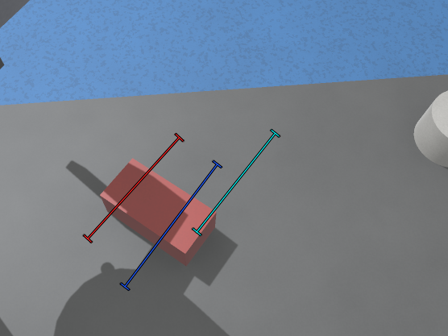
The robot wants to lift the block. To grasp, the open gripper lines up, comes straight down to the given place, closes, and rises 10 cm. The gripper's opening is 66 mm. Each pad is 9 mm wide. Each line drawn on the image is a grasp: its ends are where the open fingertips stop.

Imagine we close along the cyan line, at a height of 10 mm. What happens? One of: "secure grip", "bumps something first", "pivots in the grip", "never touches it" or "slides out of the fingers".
bumps something first
